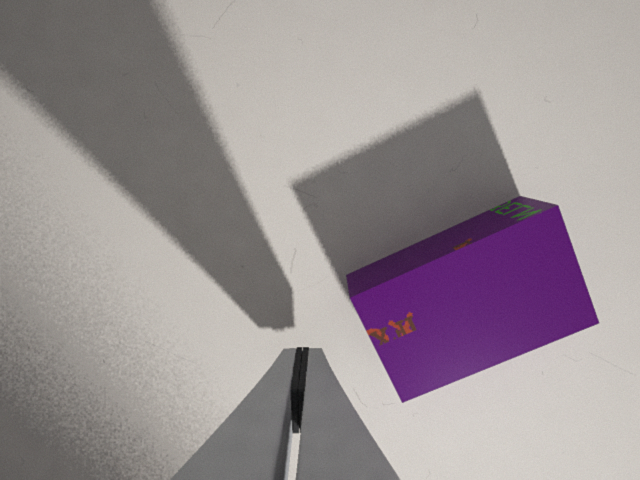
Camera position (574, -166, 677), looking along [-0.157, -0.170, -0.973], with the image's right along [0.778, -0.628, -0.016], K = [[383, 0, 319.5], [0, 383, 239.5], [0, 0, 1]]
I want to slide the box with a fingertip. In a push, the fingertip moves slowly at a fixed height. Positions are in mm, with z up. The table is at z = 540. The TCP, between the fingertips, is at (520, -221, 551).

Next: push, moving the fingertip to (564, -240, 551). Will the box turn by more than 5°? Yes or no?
Yes

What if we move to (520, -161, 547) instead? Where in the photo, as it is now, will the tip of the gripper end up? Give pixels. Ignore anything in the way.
(196, 238)

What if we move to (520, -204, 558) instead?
(271, 341)

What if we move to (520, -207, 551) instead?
(278, 337)

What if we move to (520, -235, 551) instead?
(326, 390)

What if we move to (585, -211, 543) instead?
(428, 230)
